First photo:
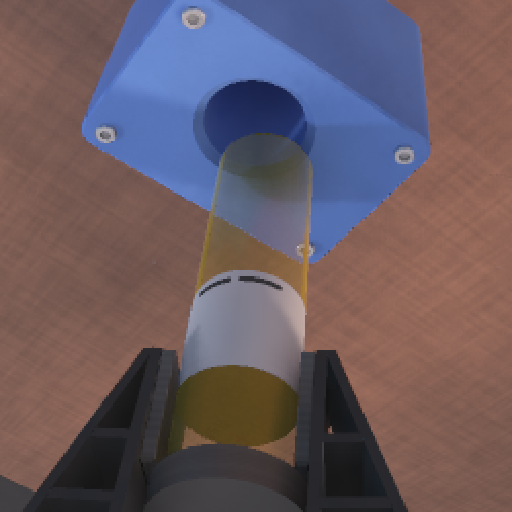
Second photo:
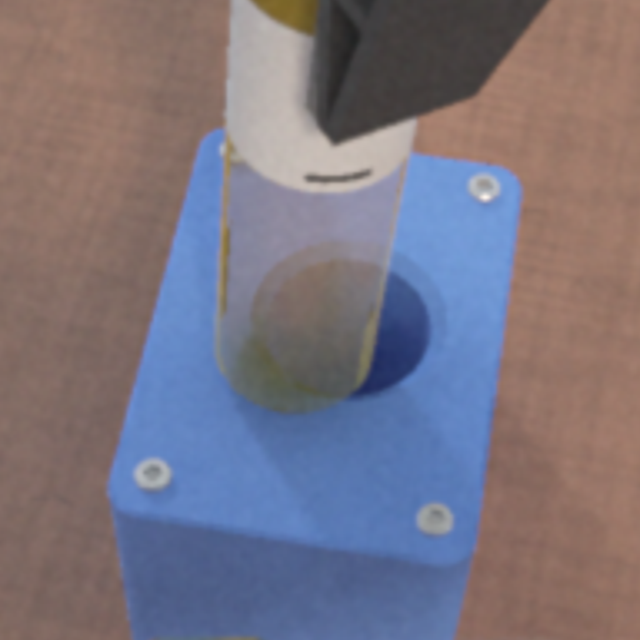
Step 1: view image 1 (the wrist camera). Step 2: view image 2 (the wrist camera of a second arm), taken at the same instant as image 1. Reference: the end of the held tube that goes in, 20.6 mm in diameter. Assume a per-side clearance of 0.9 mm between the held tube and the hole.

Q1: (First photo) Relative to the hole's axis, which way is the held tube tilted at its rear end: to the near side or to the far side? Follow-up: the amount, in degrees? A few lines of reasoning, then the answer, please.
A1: Leading end at (265, 170)
50 mm back along its center line: (246, 332)
If it were straight, that would be at (244, 343)
The difference has a component of 10.5 px to the near side
At about 3.71 px/mm, that's 10.5 / 3.71 = 2.8 mm
Its rear end leans asin(2.8 / 50) = 3° that way, so its leading end points to the far side
Answer: near side, 3 deg
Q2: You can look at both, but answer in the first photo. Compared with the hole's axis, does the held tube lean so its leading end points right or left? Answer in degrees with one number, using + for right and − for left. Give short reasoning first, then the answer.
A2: Leading end at (265, 170)
50 mm back along its center line: (246, 332)
If it were straight, that would be at (244, 343)
The difference has a component of 0.5 px right
At about 5.61 px/mm, that's 0.5 / 5.61 = 0.1 mm
Its rear end leans asin(0.1 / 50) = 0° that way
Answer: 0
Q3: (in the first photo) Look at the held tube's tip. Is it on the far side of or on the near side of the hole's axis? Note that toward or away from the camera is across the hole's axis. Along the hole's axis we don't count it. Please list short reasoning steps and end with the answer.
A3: The first photo: leading end at (265, 170), hole at (253, 129)
The second photo: leading end at (292, 351), hole at (349, 317)
Let g be the gap along the axis, d the offset away from the first photo's camera, and s the offset to the right in the first photo
s ≈ 3.8 mm
In the first photo it looks 8.4 mm out along the axis: 0.59 g + 0.81 d - 0.01 s = 8.4
In the second photo it looks -5.0 mm out along the axis: 0.57 g - 0.32 d - 0.76 s = -5.0
Solving: g = 1.5 mm, d = 9.3 mm
Answer: far side
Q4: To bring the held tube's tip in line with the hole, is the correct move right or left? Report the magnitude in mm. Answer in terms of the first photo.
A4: left, 3.8 mm
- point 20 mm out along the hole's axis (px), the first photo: (244, 189)
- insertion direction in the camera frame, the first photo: [0.00, -0.68, 0.74]
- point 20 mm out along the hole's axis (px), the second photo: (355, 226)
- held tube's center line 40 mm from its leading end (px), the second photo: (316, 150)
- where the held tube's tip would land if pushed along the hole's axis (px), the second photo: (292, 358)
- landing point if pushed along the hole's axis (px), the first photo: (266, 166)
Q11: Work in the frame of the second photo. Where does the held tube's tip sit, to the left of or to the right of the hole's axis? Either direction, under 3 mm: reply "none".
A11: left
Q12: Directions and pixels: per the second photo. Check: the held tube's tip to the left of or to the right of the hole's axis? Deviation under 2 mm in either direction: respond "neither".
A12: left
